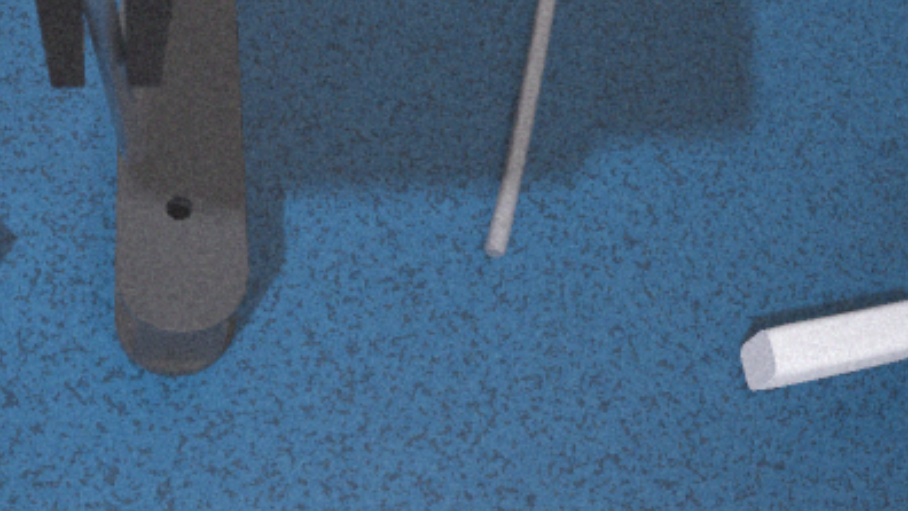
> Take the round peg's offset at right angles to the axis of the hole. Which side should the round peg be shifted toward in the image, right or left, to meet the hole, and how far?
Right, 8.2 mm
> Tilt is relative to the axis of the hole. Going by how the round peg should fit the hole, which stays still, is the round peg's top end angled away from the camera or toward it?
The top end is angled 8 degrees toward the camera.
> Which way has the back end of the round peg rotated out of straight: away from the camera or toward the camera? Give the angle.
Toward the camera, 8°
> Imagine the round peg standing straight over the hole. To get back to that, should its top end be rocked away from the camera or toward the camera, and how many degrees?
Away from the camera, 8 degrees.
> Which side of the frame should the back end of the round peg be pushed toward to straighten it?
Right
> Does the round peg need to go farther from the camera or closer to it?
Closer to the camera, by 7.1 mm.
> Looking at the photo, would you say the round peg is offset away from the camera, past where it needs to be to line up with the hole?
Yes
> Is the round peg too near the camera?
No
